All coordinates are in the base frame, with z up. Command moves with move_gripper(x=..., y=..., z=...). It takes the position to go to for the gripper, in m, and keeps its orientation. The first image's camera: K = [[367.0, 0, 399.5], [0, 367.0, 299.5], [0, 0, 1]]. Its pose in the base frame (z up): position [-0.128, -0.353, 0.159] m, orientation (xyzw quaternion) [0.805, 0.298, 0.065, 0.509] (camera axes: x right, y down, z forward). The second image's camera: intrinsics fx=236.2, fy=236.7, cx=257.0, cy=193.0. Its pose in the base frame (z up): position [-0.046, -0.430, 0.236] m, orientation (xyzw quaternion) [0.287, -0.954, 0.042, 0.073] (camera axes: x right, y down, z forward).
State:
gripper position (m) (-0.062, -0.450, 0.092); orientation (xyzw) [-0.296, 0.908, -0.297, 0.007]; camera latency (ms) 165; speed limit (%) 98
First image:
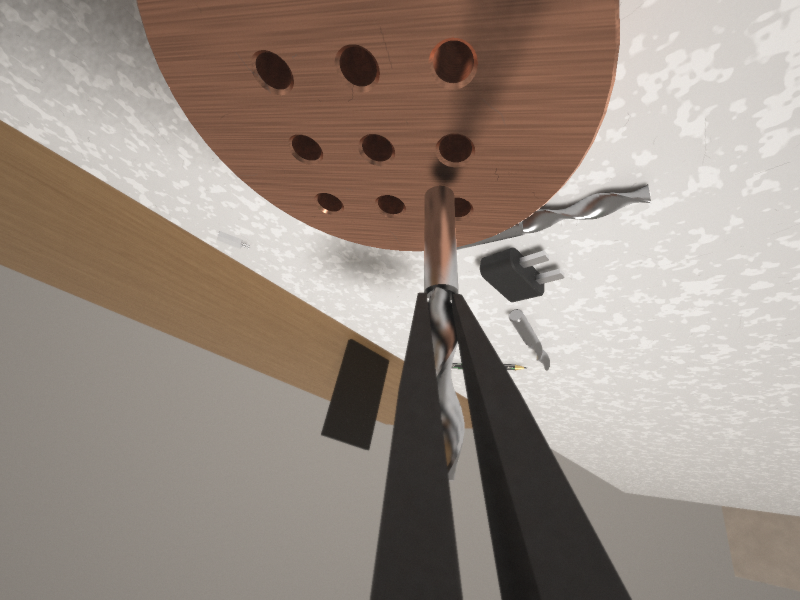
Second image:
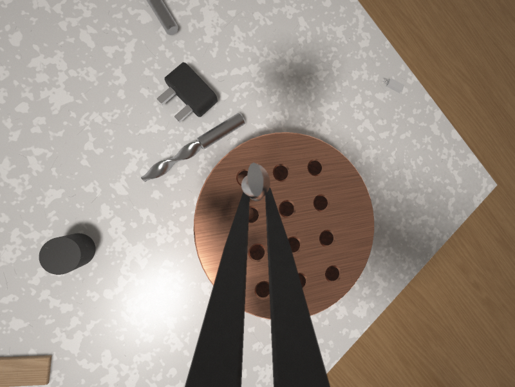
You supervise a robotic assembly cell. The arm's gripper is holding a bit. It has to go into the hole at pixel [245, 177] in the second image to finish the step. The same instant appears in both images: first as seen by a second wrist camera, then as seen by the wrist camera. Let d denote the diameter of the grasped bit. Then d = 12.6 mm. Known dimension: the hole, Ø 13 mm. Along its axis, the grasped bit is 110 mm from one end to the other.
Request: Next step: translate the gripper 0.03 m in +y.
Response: move_gripper(x=-0.062, y=-0.420, z=0.092)
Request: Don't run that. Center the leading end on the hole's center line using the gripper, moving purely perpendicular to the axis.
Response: move_gripper(x=-0.047, y=-0.457, z=0.092)
